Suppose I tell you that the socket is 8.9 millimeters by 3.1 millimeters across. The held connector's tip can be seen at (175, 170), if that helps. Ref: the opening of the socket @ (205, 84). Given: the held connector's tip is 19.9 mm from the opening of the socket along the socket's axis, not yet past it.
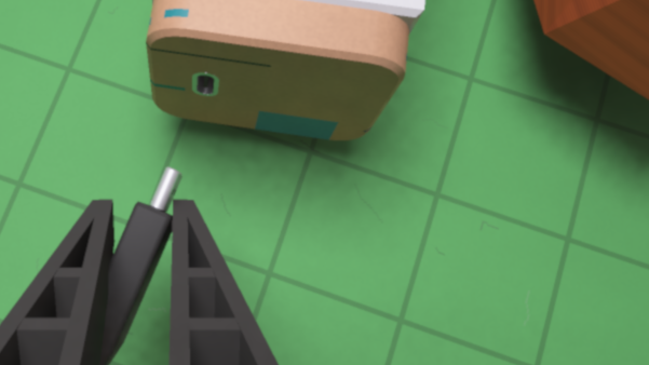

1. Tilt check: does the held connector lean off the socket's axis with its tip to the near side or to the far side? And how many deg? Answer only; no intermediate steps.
13° to the near side
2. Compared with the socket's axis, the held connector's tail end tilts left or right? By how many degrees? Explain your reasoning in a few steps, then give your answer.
Tip at (175, 170)
20 mm back along its center line: (126, 282)
If it were straight, that would be at (155, 290)
The difference has a component of 30.2 px left
At about 6.2 px/mm, that's 30.2 / 6.2 = 4.9 mm
Its tail end leans asin(4.9 / 20) = 14° that way, so its tip points right
Answer: 14° left
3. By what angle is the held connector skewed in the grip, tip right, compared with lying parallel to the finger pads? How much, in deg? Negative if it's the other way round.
23
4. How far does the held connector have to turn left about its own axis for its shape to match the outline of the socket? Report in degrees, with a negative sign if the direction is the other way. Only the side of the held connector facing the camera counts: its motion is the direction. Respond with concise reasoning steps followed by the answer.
Across its tip, its midline runs from (168, 167) to (182, 173)
Matched to the socket, that would run from (168, 167) to (182, 173)
So it's rolled about 0°
Answer: 0
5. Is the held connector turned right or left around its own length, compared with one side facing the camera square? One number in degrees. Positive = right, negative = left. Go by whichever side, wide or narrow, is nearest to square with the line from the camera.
-6
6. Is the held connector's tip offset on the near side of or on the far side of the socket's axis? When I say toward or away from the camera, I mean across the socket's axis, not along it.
near side
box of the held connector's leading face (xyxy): [166, 166, 183, 174]
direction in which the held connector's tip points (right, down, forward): [0.40, -0.92, 0.03]
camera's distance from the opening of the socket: 14.8 cm
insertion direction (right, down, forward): [0.16, -0.95, 0.26]
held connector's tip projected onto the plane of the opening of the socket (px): (193, 60)
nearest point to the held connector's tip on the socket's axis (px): (188, 188)
